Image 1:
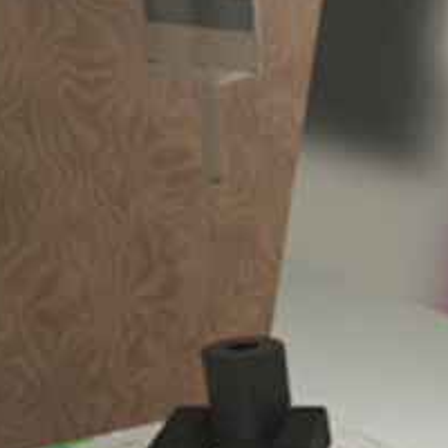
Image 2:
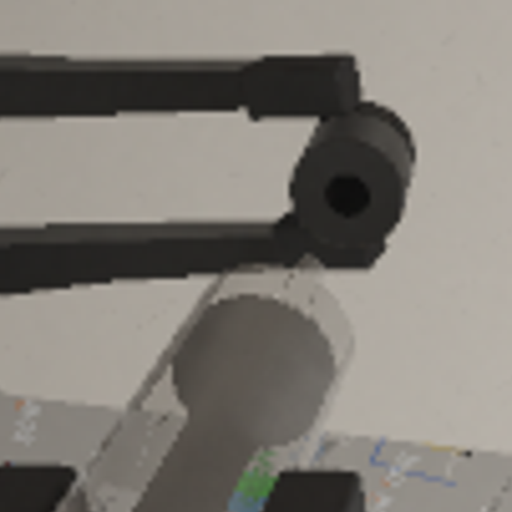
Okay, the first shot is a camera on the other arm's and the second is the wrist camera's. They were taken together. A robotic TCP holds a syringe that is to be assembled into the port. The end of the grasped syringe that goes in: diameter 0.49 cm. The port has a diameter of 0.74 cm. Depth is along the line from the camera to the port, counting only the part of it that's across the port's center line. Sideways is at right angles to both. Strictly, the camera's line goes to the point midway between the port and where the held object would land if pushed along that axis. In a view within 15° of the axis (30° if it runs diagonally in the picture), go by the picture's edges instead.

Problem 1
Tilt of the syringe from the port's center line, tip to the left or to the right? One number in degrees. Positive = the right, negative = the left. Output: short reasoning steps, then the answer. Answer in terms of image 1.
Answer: Tip at [216, 180]
20 mm back along its center line: [206, 73]
If it were straight, that would be at [201, 73]
The difference has a component of 4.9 px to the right
At about 5.47 px/mm, that's 4.9 / 5.47 = 0.9 mm
Its back end leans asin(0.9 / 20) = 3° that way, so its tip points to the left
=> -3

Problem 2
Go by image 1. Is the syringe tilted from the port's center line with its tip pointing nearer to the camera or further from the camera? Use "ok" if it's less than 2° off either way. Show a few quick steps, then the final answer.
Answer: If it were straight, the syringe would be seen about 88° from end-on
It's seen about 79° from end-on
Its back end leans 88 - 79 = 9° nearer to the camera, so its tip points further from the camera
=> further
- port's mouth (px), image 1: [243, 346]
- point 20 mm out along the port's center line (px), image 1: [230, 260]
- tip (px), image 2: [311, 268]
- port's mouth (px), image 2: [347, 195]
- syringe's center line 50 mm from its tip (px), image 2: [210, 455]
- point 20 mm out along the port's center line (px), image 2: [334, 232]
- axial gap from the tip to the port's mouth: 36.9 mm
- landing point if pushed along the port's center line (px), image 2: [339, 196]
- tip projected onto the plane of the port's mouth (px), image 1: [241, 348]
